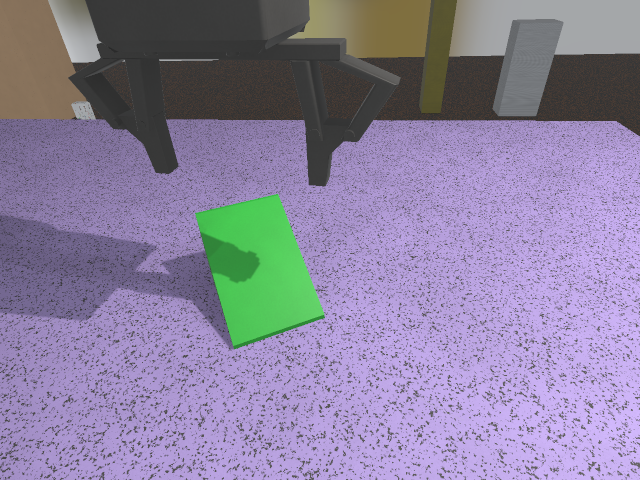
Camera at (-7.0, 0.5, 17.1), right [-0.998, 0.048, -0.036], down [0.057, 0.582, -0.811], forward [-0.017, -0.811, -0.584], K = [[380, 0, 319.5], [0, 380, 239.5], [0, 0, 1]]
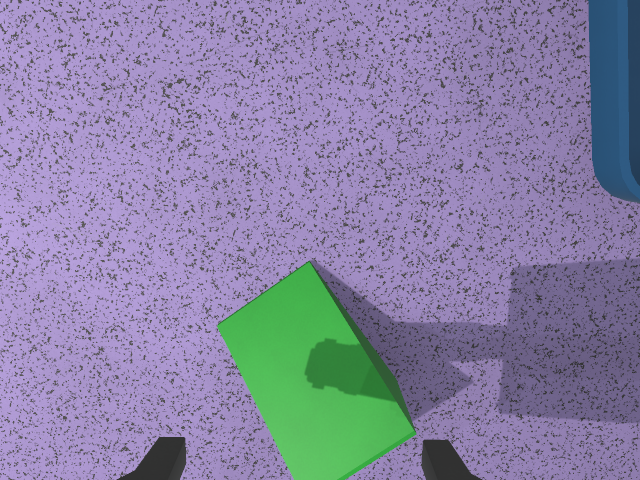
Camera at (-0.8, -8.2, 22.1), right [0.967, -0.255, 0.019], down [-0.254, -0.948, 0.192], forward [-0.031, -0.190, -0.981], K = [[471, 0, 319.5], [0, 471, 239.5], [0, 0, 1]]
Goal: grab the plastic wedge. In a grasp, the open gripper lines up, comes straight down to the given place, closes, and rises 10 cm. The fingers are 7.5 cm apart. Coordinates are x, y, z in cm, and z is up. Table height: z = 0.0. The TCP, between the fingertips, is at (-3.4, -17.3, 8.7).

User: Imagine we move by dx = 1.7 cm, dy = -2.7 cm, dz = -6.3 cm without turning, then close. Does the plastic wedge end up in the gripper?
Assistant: No.

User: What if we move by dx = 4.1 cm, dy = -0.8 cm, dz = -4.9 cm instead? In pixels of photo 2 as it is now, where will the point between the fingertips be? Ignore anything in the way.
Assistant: (404, 370)

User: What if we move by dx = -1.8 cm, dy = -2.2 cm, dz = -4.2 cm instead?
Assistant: (277, 443)

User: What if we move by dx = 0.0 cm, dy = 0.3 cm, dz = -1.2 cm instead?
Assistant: (303, 423)
